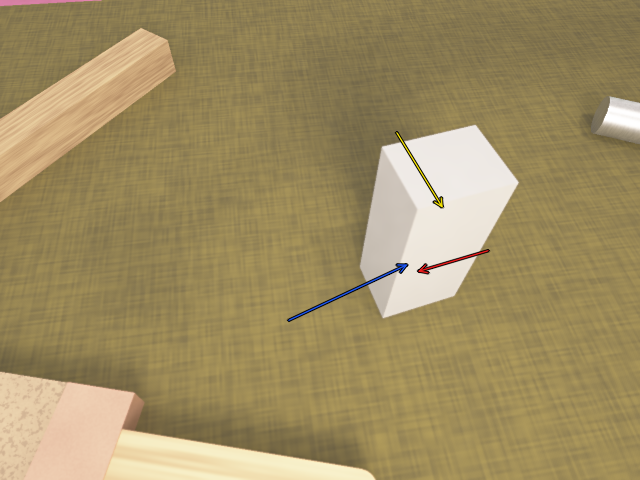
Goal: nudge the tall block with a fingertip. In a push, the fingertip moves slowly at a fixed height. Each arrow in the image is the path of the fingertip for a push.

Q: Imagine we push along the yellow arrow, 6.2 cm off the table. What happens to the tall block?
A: It starts to tip over.
